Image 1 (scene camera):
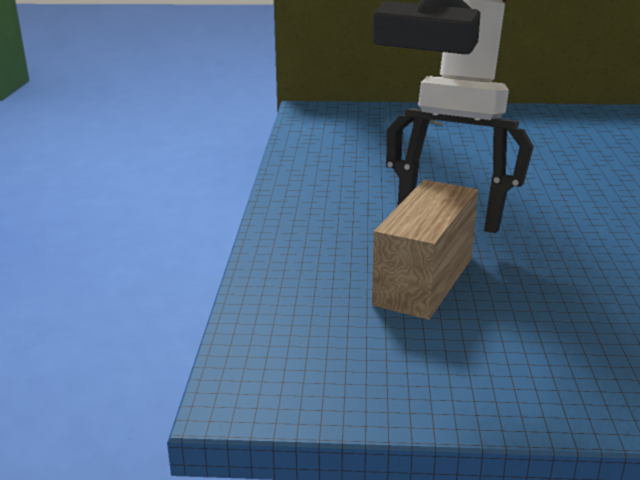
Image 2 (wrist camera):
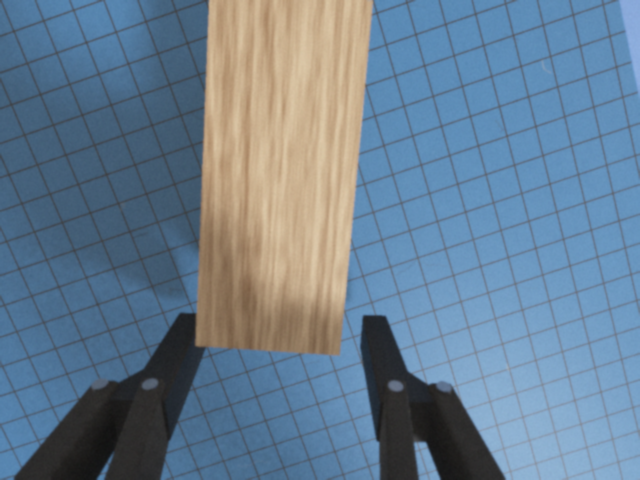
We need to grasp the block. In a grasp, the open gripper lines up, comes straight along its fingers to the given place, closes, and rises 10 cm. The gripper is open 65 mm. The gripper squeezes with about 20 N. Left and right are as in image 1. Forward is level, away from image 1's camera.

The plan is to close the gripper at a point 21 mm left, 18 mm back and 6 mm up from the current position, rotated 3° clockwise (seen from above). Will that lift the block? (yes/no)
no
